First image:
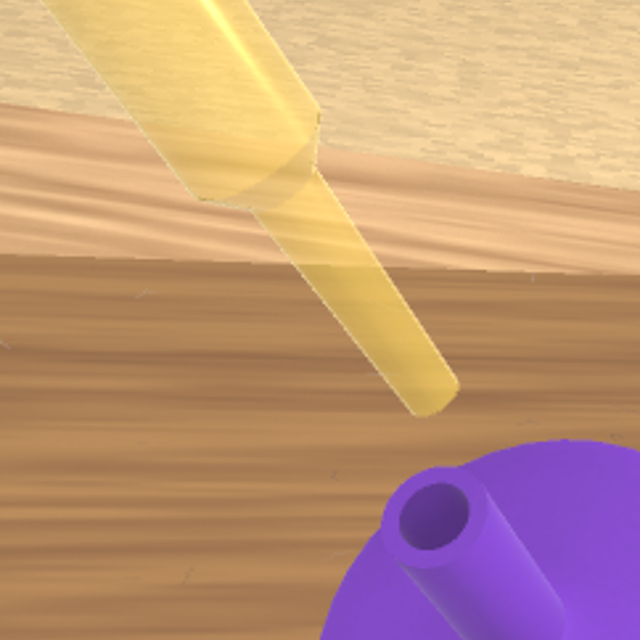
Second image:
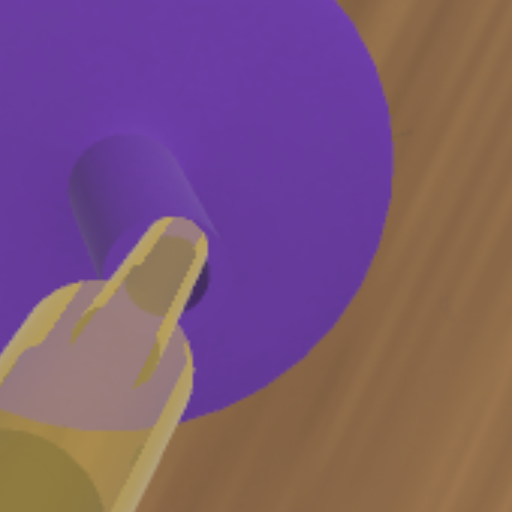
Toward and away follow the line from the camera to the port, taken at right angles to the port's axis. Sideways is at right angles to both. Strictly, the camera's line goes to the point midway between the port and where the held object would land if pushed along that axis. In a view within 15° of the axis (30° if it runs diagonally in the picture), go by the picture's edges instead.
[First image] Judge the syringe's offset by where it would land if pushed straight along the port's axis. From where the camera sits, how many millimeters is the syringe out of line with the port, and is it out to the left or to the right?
5.2 mm, to the right
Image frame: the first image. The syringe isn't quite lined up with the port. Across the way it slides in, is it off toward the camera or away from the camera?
away
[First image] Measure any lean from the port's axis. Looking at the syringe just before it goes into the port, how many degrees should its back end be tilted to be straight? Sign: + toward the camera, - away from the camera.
+19°
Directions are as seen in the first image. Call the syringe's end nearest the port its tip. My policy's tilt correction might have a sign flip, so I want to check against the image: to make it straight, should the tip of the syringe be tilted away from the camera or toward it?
The tip should be tilted away from the camera.
